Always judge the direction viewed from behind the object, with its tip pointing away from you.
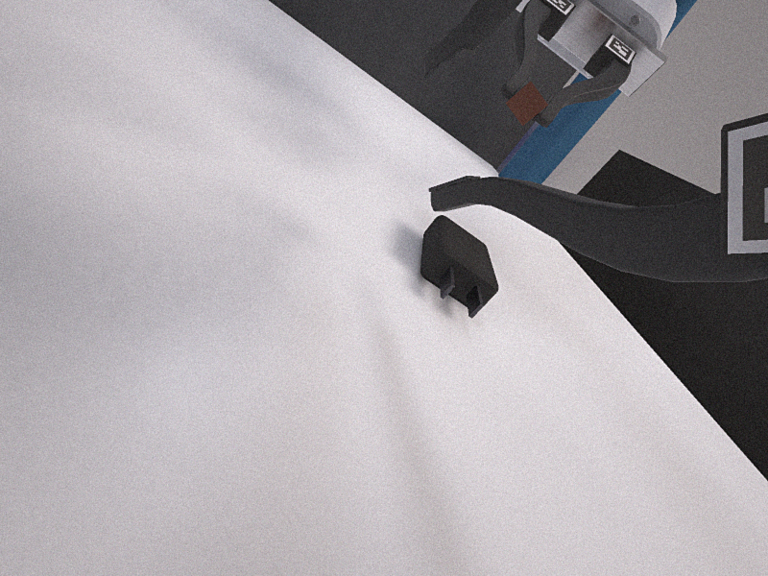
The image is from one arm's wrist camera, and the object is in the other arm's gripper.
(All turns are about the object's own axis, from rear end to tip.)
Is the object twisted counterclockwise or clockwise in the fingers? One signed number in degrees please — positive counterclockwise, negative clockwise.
14
